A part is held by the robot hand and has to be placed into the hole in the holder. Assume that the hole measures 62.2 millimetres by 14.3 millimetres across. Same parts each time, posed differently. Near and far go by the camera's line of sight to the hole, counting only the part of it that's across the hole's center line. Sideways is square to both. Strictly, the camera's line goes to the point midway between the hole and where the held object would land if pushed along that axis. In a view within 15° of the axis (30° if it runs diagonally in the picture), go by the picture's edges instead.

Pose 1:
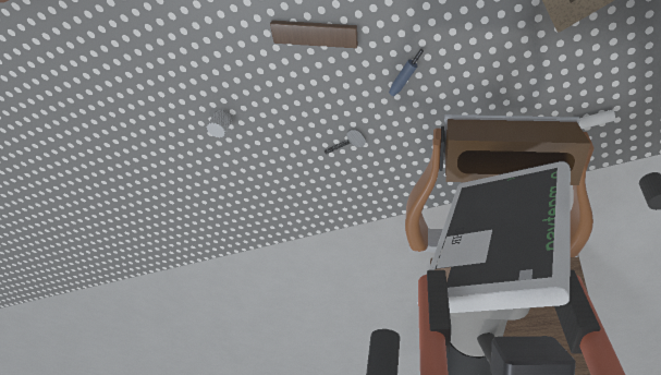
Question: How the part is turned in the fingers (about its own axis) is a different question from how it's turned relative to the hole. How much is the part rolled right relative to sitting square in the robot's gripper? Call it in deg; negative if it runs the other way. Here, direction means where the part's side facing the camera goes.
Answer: -24.6
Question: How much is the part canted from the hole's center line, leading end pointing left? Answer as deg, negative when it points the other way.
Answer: -13.3
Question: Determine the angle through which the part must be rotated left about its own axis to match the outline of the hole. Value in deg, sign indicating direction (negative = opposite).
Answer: -24.0
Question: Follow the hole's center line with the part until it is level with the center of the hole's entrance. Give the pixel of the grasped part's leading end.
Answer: (506, 163)
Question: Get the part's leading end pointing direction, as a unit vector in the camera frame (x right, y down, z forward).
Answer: [0.27, -0.63, 0.73]

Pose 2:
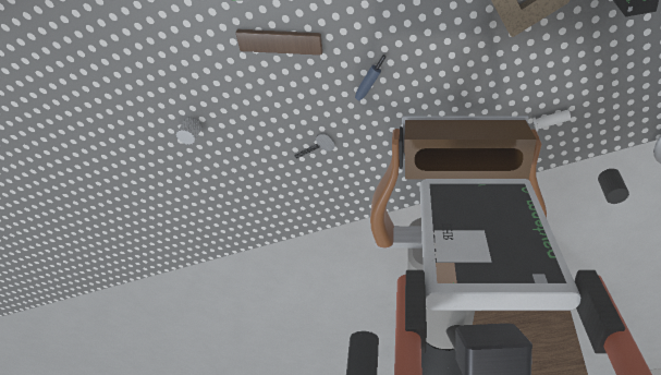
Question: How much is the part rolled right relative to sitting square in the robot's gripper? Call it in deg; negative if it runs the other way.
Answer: 0.0
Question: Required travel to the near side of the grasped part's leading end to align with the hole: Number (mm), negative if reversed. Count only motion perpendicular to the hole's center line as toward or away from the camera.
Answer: 0.0
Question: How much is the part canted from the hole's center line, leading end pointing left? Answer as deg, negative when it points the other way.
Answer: 0.0
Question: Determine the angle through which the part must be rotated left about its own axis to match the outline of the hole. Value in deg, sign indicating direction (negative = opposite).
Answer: 0.0
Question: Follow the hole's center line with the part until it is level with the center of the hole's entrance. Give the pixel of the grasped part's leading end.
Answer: (468, 159)
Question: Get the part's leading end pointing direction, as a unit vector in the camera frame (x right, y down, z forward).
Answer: [0.00, -0.60, 0.80]

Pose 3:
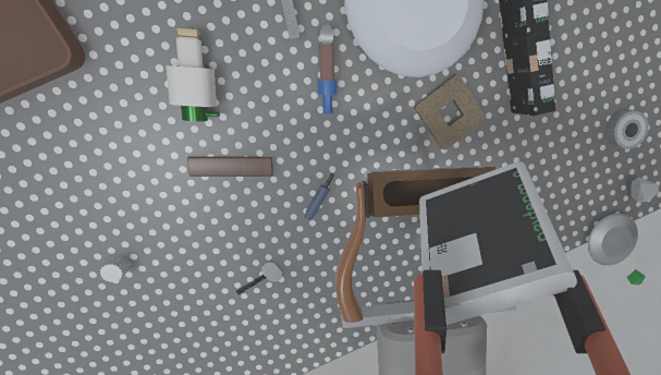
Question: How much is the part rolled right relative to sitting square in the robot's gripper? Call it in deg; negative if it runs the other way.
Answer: -23.3
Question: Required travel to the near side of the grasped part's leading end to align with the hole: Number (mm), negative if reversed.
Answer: +11.1
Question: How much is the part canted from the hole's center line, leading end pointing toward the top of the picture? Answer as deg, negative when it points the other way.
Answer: +30.9
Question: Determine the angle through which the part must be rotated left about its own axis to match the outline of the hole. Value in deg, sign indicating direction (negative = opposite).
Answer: -23.3
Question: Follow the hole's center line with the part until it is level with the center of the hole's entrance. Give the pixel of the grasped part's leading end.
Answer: (455, 185)
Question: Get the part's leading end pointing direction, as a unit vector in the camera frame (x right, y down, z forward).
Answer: [0.00, -0.60, 0.80]

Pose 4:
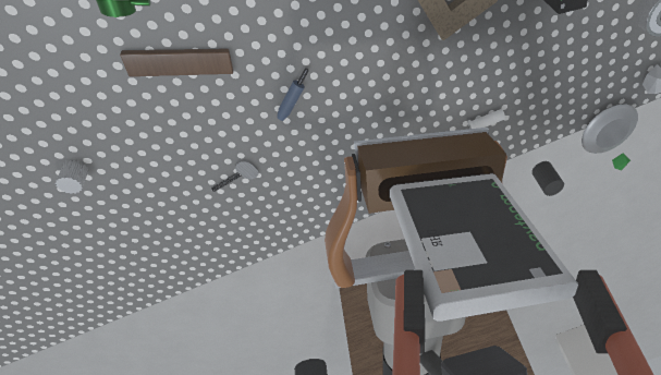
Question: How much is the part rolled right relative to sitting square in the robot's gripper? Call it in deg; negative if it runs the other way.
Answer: +0.1
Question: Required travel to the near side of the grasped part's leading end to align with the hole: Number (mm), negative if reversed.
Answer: +2.0
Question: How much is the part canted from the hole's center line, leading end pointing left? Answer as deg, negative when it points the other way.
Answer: -1.2
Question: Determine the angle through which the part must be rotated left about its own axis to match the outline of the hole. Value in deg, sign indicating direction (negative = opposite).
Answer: 0.0
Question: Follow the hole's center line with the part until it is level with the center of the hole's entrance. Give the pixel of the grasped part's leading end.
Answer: (442, 184)
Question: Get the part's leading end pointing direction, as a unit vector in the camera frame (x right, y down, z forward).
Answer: [-0.22, -0.59, 0.78]

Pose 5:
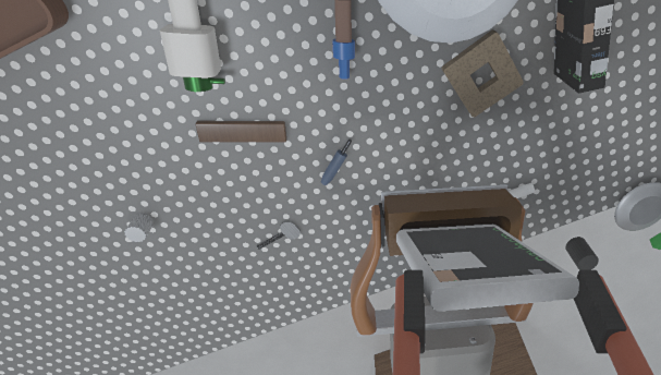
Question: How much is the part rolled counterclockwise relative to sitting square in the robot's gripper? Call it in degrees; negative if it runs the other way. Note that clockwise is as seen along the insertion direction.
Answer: +0.9
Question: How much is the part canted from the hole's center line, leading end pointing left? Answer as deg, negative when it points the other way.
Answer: +6.9
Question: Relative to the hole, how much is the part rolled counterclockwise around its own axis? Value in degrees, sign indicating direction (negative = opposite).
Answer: -1.4
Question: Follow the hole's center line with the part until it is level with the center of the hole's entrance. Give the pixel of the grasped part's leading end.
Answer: (447, 233)
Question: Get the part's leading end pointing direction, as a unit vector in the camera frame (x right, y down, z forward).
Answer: [-0.17, -0.25, 0.95]

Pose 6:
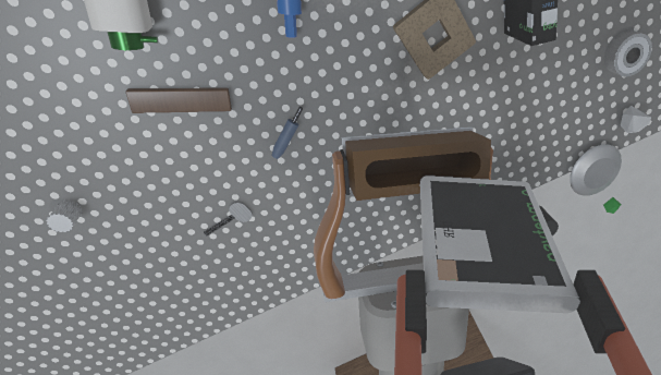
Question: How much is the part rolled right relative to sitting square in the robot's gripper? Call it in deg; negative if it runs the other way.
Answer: +3.9
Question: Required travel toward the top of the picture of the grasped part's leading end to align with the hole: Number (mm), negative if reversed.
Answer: +8.0
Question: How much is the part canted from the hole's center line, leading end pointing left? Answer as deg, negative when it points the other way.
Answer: -14.6
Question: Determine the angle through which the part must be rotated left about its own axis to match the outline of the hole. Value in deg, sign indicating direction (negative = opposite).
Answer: +3.9
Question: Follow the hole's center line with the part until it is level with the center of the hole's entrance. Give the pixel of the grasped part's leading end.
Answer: (468, 181)
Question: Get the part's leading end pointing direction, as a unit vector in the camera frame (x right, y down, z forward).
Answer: [0.00, -0.60, 0.80]

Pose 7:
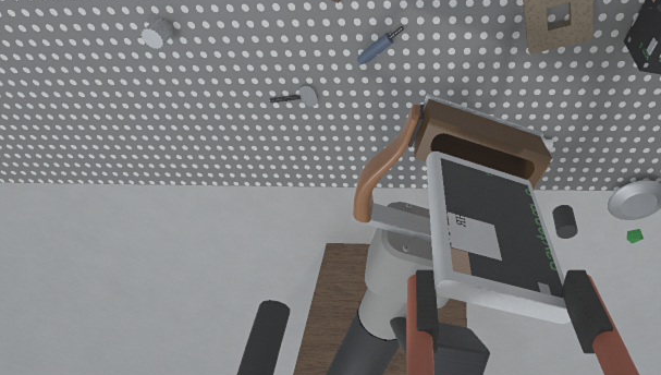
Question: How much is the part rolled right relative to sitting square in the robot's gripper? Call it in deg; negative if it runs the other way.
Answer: +20.3
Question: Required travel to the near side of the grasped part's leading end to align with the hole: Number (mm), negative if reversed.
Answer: -7.2
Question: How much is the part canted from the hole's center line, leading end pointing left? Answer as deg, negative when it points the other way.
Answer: -1.3
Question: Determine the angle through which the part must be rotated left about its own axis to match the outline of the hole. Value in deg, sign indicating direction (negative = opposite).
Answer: +1.4
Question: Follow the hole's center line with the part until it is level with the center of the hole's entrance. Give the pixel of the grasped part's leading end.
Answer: (473, 149)
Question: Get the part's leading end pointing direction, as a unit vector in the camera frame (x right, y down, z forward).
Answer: [-0.01, -0.68, 0.73]

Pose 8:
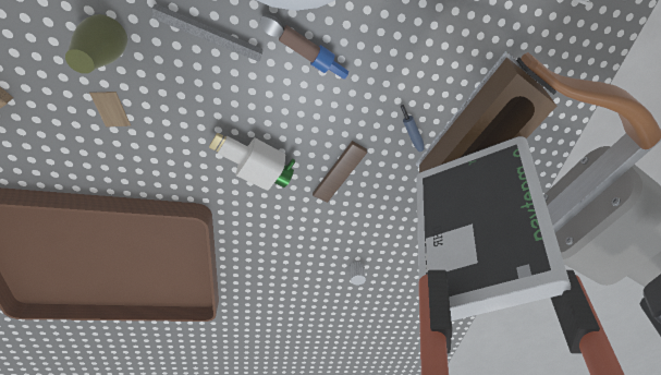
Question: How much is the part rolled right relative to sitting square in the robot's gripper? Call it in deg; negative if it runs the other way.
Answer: -25.8
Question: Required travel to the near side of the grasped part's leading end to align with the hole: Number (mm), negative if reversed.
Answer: +2.5
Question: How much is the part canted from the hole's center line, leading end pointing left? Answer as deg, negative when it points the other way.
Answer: -3.1
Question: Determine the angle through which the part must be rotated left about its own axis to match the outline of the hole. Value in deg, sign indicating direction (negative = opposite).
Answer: +28.8
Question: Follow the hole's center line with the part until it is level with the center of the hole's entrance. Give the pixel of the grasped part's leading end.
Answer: (469, 159)
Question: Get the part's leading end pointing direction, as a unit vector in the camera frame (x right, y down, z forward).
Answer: [0.00, -0.75, 0.66]
